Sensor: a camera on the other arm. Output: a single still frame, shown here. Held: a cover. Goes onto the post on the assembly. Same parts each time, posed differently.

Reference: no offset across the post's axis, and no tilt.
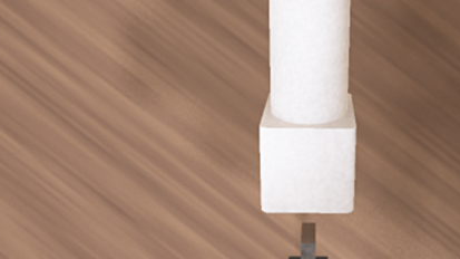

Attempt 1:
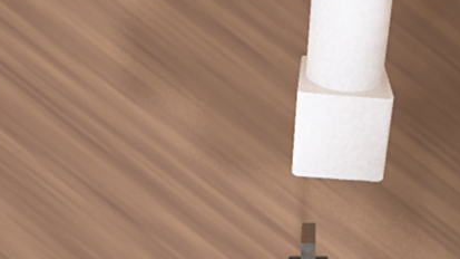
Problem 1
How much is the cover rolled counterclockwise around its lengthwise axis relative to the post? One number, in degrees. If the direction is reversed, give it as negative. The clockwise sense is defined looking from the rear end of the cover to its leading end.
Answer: 0

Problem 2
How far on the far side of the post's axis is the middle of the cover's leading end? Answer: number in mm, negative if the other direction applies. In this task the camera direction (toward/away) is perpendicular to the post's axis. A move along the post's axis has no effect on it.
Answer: 2.3

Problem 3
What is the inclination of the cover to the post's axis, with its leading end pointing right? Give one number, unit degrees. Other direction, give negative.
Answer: -4

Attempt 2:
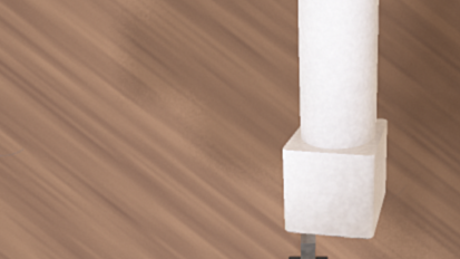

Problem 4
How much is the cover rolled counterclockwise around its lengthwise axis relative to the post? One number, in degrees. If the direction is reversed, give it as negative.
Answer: -12

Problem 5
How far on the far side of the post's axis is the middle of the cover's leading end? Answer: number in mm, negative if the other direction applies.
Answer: 0.3

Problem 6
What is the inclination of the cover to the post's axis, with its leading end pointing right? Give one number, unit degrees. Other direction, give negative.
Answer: 1

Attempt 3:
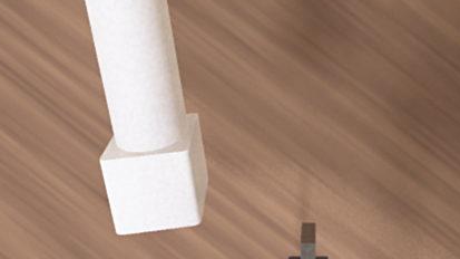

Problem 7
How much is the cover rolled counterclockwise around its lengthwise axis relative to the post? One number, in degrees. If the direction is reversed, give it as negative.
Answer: 6

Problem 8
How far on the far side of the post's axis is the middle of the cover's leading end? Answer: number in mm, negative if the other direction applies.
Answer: 11.9

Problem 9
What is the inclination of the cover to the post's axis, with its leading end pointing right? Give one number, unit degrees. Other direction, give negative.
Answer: 6

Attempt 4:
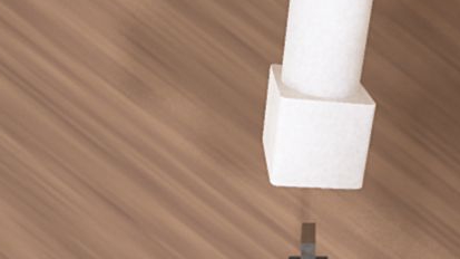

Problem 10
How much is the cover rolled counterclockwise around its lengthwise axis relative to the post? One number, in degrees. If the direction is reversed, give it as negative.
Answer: 9

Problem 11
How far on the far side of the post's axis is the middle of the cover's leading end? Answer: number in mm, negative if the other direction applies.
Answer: 0.0

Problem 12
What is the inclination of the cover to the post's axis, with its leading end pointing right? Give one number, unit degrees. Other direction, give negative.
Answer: -7

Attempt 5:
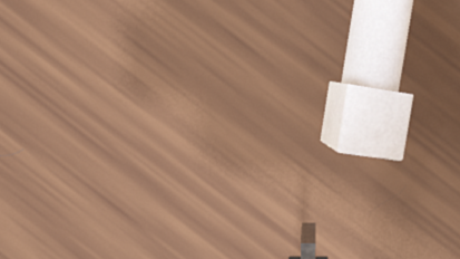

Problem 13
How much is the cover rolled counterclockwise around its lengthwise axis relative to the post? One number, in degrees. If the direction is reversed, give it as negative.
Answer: 10

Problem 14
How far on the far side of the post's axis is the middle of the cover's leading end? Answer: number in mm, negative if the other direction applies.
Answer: 29.8

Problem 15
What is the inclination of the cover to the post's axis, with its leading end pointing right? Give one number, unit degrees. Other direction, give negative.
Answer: -8
